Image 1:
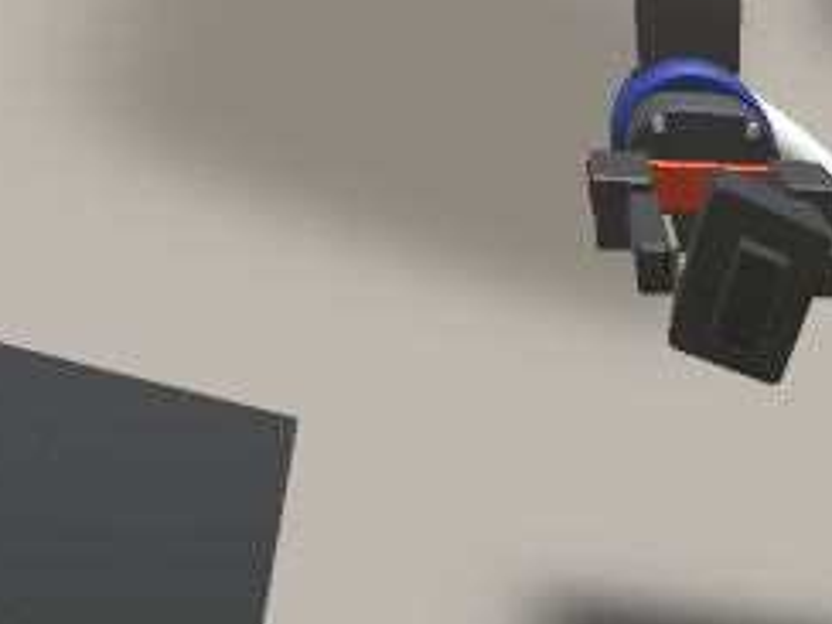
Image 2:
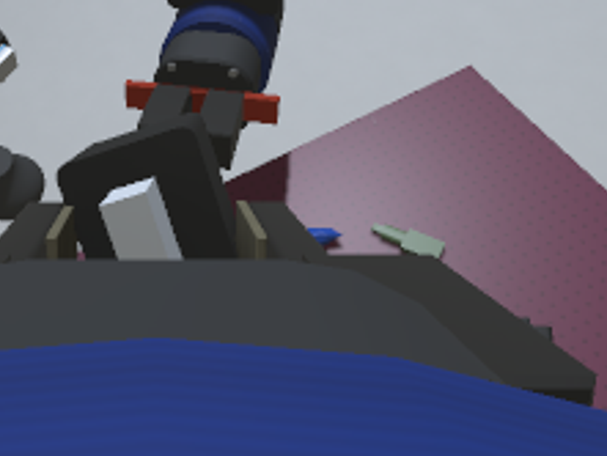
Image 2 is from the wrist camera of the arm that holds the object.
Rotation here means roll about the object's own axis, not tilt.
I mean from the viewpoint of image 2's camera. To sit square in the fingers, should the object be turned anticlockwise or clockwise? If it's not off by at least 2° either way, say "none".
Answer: clockwise
